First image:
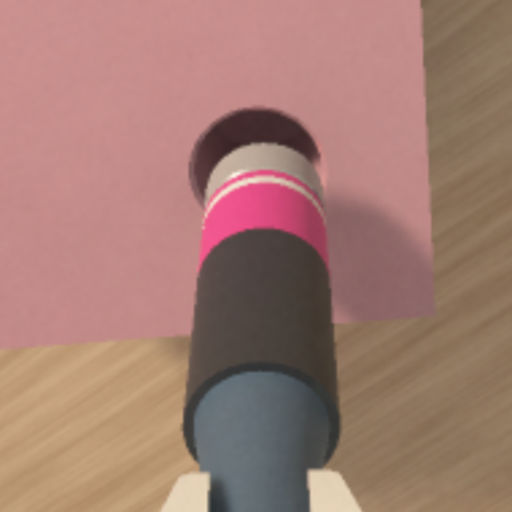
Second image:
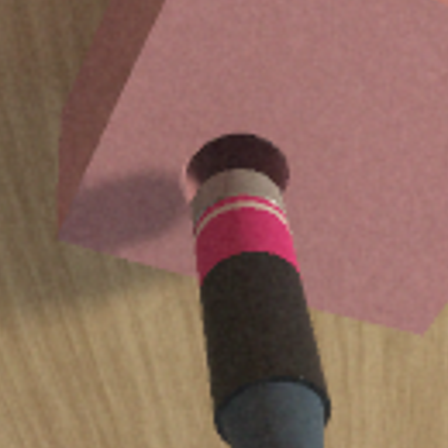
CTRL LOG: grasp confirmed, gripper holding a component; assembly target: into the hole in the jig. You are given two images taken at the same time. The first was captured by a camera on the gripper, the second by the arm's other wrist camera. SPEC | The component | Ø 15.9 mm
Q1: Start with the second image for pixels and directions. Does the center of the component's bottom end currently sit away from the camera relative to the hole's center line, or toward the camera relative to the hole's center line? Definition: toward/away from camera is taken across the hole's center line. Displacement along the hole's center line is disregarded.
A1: Away
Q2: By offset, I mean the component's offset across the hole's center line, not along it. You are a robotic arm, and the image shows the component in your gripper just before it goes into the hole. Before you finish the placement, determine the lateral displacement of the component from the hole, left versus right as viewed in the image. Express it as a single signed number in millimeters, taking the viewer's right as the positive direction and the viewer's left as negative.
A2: -0.8 mm
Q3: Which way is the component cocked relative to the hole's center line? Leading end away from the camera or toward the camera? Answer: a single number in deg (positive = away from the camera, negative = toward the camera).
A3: 2
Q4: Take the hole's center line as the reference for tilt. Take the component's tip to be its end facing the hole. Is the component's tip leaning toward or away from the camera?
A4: It's leaning away from the camera.
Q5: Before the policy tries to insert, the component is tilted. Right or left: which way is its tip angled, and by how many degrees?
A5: Right, 2 degrees
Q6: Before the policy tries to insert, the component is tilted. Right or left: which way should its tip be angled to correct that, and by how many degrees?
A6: Left, 2 degrees
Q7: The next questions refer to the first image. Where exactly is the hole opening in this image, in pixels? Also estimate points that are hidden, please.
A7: [258, 171]
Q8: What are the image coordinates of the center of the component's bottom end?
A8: [265, 192]
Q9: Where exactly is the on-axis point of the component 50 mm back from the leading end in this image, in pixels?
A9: [261, 433]
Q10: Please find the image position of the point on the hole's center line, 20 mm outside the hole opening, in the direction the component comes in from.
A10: [257, 238]
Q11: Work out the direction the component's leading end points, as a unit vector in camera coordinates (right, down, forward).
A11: [0.00, -0.38, 0.93]
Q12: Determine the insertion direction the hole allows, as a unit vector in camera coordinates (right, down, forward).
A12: [-0.01, -0.33, 0.94]
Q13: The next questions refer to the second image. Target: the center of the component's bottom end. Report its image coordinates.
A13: [236, 204]
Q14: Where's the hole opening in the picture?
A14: [235, 178]
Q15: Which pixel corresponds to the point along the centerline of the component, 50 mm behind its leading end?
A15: [274, 421]
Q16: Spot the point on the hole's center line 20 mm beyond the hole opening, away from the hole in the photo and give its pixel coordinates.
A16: [251, 250]
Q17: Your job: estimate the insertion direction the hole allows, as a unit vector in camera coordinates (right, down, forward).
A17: [-0.19, -0.58, 0.79]
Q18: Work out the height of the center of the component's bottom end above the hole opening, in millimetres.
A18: 6.5 mm
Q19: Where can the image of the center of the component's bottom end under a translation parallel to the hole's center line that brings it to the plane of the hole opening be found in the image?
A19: [231, 182]
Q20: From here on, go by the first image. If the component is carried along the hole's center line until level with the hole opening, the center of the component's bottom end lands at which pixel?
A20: [264, 172]
